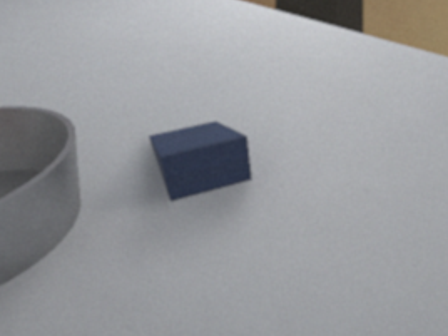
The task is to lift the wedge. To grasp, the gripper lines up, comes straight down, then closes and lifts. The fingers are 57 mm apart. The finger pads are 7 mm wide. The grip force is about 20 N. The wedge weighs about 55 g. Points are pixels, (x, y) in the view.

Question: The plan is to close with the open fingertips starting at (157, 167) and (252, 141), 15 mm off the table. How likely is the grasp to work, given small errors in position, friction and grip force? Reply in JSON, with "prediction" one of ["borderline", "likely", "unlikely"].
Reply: {"prediction": "likely"}
